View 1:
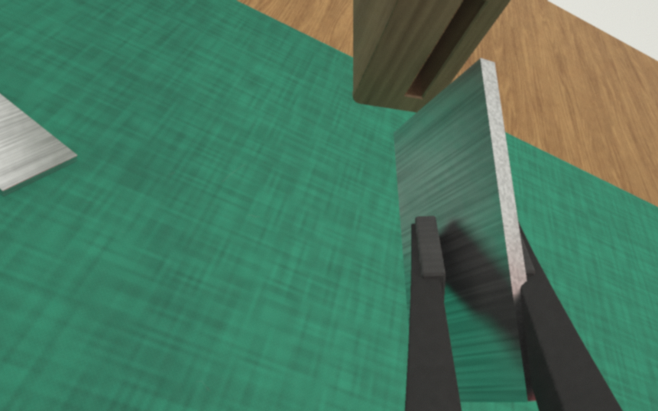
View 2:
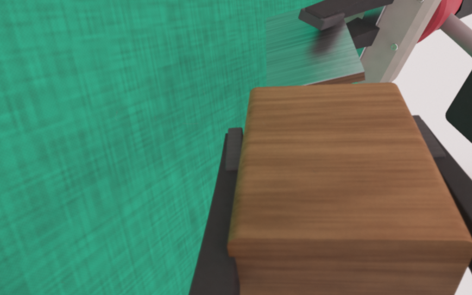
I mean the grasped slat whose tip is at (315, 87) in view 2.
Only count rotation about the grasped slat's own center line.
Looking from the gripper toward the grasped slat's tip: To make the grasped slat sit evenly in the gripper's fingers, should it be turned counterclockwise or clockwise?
counterclockwise

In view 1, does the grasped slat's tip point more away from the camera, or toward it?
away

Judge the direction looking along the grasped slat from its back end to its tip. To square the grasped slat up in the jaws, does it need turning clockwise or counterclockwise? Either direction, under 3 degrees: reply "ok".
counterclockwise

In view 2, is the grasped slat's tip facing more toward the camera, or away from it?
toward
